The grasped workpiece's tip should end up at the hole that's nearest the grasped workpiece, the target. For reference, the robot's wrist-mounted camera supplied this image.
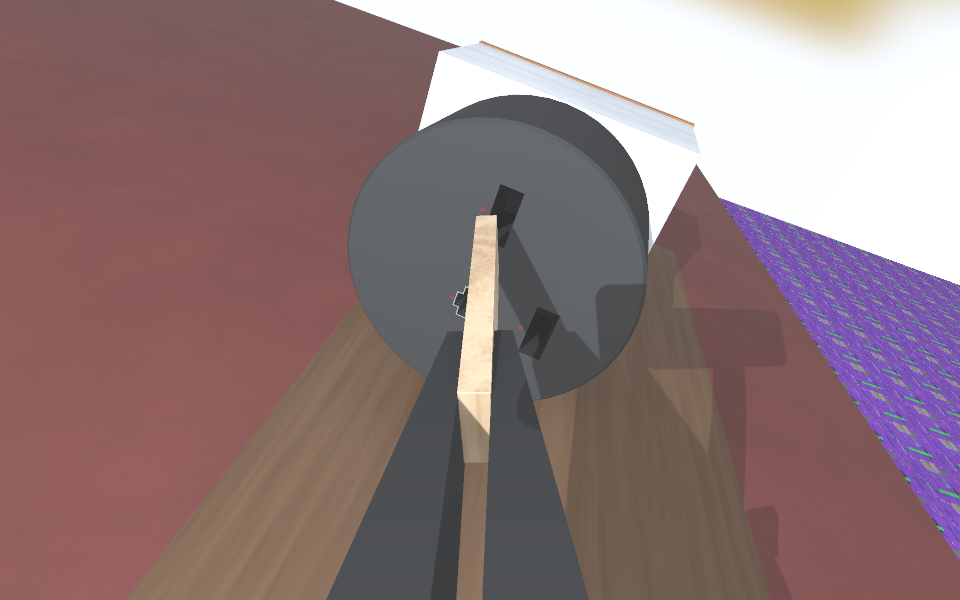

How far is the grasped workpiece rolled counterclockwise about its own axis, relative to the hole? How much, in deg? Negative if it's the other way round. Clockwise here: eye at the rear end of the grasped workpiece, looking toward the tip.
21
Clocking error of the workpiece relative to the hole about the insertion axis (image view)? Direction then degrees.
CCW 21 deg
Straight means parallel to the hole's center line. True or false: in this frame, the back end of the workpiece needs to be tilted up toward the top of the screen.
True
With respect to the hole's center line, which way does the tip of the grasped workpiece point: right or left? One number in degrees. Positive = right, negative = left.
-13
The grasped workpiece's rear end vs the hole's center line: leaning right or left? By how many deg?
13 degrees right
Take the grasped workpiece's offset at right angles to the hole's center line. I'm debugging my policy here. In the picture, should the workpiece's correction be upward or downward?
Upward
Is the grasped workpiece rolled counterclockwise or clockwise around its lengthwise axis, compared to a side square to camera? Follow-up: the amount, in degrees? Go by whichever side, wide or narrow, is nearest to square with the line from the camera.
6 degrees counterclockwise
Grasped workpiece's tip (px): x=487, y=242
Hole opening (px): x=502, y=217
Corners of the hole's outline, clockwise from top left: x=500, y=183, x=524, y=193, x=503, y=248, x=481, y=238
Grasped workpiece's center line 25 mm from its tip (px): x=485, y=281
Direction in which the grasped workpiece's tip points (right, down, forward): [0.04, -0.52, 0.85]
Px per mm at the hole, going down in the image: 2.8
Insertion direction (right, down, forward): [0.27, -0.44, 0.86]
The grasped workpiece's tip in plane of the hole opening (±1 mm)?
No
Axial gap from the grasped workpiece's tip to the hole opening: 0.0148 m
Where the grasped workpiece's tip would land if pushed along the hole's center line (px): x=498, y=227
